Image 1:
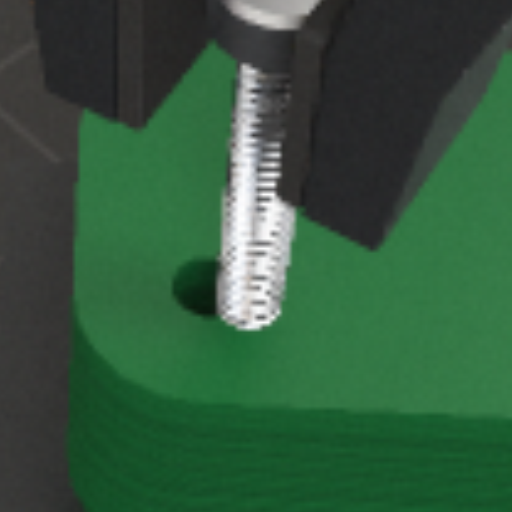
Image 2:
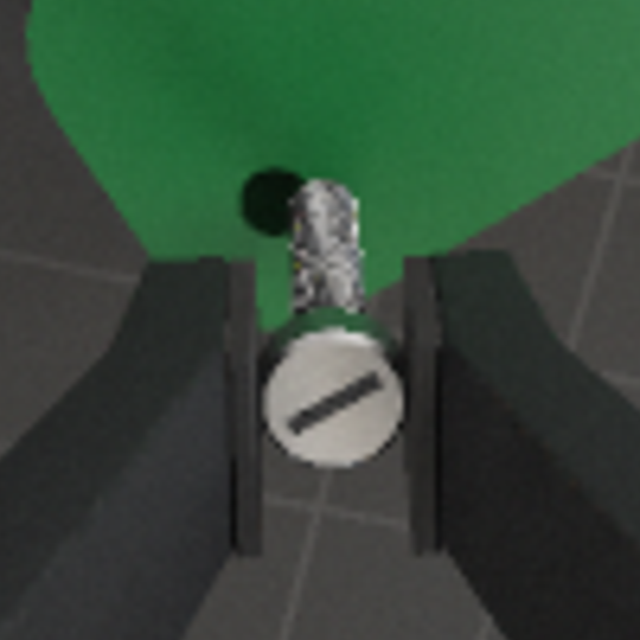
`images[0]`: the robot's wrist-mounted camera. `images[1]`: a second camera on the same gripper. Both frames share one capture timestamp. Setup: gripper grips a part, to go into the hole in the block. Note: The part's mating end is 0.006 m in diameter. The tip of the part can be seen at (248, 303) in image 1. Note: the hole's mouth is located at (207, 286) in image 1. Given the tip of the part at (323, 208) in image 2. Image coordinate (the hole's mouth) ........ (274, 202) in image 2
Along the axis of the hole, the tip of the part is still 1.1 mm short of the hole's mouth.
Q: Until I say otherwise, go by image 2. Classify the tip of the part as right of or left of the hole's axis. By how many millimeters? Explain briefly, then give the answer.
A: Leading end at (323, 208), hole at (274, 202)
Gap along the axis ≈ 1.1 mm
Pushed straight in, it lands at (322, 204)
Its miss has a component of 47.2 px right
Scale that way ≈ 11.13 px/mm
Offset = 47.2 / 11.13 = 4.2 mm
Answer: Right, 4.2 mm
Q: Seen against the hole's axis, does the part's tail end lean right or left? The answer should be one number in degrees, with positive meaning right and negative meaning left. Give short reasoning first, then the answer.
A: Leading end at (323, 208)
30 mm back along its center line: (330, 347)
If it were straight, that would be at (342, 336)
The difference has a component of 13.4 px left
At about 12.86 px/mm, that's 13.4 / 12.86 = 1.0 mm
Its tail end leans asin(1.0 / 30) = 2° that way, so its leading end points right
Answer: -2
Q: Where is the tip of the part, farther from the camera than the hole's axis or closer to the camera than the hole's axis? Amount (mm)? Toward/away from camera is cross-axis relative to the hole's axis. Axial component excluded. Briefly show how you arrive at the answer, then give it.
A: Image 2: leading end at (323, 208), hole at (274, 202)
Image 1: leading end at (248, 303), hole at (207, 286)
Let g be the gap along the axis, d the offset away from image 2's camera, and s the offset to the right in image 2
s ≈ 4.2 mm
In image 2 it looks 1.0 mm out along the axis: 0.33 g + 0.94 d - 0.03 s = 1.0
In image 1 it looks -1.0 mm out along the axis: 0.6 g - 0.76 d - 0.25 s = -1.0
Solving: g = 1.1 mm, d = 0.8 mm
Answer: Farther, 0.8 mm
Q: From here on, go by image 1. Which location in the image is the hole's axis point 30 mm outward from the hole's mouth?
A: (244, 44)
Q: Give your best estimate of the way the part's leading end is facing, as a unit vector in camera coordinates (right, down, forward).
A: [0.00, 0.40, 0.91]
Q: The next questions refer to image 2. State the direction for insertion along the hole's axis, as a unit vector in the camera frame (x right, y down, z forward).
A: [-0.05, -0.40, 0.92]
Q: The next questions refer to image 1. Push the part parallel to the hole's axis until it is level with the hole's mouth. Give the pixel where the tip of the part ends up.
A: (247, 311)
